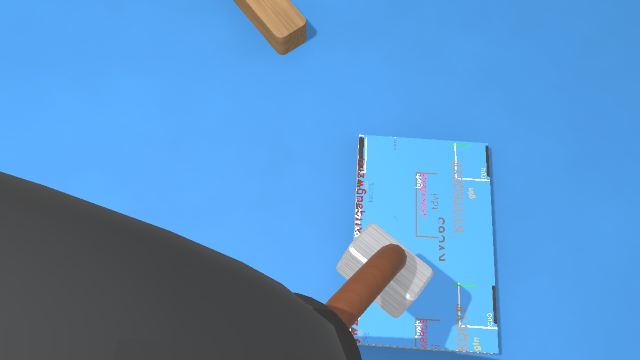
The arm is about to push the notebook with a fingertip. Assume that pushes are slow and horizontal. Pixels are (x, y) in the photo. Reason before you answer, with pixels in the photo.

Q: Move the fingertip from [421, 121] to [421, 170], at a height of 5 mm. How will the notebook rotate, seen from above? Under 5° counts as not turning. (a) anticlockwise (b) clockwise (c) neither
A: Center of mass: [422, 238]
The line of the push goes through the center of mass.
That leaves almost no lever to turn it.
Answer: c
